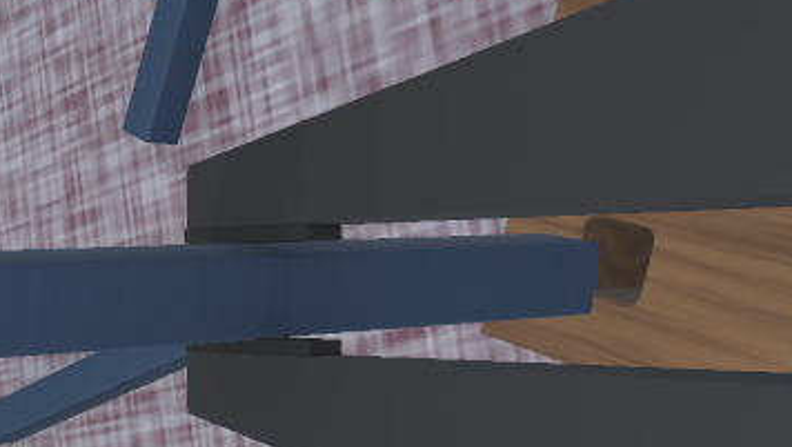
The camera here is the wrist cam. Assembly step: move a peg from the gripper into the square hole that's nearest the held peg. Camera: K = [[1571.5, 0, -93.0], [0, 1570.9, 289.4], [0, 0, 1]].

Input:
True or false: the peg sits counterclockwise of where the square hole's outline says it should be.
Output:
True.

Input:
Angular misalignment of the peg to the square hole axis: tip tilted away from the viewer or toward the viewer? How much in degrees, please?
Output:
1° toward

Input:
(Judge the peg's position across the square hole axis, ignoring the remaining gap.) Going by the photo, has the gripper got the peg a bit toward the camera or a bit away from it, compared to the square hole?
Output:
A bit toward the camera, 4.9 mm.

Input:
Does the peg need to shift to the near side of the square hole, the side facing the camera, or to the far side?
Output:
far

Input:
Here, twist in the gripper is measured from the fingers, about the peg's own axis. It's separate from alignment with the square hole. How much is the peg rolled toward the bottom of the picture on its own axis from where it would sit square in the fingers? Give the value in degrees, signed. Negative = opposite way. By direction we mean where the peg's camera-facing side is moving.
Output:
+10

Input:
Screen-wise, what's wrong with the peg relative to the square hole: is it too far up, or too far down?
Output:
It's too far down on the screen.

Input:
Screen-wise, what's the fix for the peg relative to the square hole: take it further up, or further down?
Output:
Take it further up on the screen.
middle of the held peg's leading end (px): (563, 273)
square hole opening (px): (610, 258)
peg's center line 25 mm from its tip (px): (396, 282)
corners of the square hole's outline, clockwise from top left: (586, 212), (654, 230), (635, 306), (568, 285)
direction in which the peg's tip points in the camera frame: [0.85, -0.04, 0.52]
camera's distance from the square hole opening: 19.2 cm
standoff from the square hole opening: 15.1 mm
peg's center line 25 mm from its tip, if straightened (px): (398, 271)
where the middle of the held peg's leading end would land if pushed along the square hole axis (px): (650, 274)
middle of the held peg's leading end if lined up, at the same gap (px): (523, 257)
